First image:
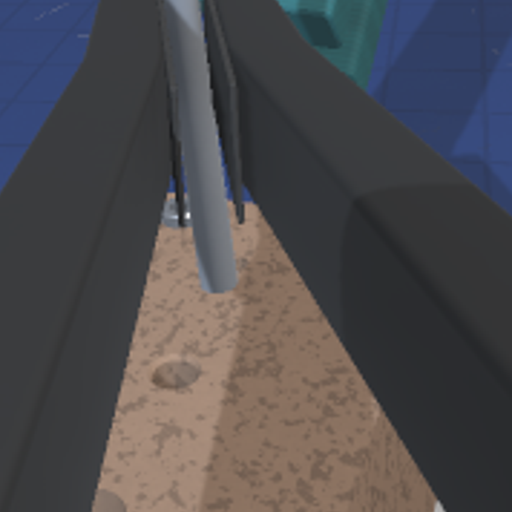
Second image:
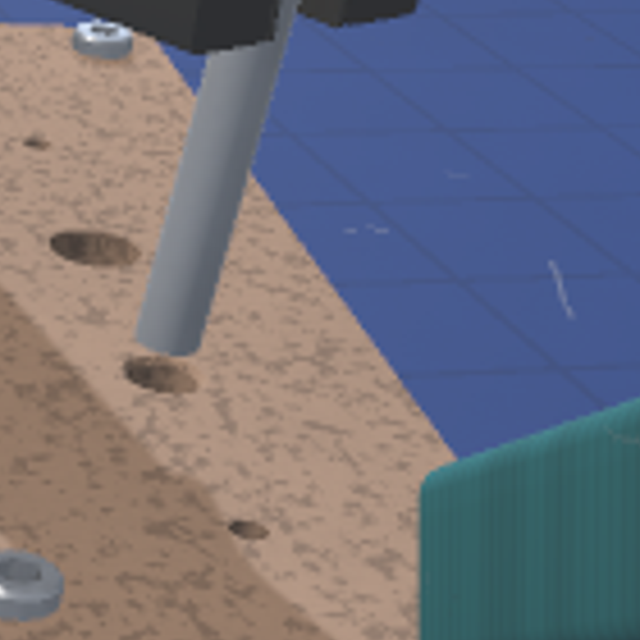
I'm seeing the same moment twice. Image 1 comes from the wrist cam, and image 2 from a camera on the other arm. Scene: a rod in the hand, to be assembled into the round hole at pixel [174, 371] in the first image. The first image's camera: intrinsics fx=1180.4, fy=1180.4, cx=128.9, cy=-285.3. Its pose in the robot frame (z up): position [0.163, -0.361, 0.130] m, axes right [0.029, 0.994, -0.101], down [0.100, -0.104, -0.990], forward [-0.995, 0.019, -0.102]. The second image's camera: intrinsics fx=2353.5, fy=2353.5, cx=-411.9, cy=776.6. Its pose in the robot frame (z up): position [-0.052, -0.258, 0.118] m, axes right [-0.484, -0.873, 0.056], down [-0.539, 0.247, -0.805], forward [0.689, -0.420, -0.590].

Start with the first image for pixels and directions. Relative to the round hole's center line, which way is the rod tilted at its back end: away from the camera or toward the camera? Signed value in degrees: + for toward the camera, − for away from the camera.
-2

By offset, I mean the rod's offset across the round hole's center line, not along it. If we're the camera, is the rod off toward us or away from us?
away from us

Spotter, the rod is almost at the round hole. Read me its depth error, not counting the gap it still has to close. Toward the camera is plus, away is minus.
-5.3 mm

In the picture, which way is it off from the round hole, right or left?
right

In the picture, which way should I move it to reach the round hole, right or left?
left

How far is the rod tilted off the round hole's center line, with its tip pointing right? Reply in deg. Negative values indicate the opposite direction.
+2

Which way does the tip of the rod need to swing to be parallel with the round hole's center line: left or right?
left

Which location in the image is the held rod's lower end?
[219, 282]

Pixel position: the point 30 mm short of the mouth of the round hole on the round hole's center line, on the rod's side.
[145, 91]

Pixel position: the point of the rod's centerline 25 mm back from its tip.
[187, 55]

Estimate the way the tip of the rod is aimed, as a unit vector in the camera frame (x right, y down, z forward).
[0.14, 0.99, 0.07]

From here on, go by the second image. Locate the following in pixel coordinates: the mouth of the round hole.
[164, 374]

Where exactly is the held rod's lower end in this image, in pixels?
[167, 340]

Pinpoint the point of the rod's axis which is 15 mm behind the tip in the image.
[232, 103]

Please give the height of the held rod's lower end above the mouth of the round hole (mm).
5.8 mm

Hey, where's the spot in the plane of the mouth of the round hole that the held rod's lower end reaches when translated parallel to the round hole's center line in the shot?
[148, 425]

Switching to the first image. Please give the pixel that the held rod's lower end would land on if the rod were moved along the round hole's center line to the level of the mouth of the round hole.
[224, 333]

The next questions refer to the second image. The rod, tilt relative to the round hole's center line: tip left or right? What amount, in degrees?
left, 3°

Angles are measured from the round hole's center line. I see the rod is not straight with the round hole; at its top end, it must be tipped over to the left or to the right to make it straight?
It must be tipped to the left.

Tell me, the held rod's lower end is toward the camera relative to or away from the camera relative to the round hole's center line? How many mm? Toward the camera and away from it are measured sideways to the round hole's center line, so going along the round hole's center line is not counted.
toward, 7.7 mm

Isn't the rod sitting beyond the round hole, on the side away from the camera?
No
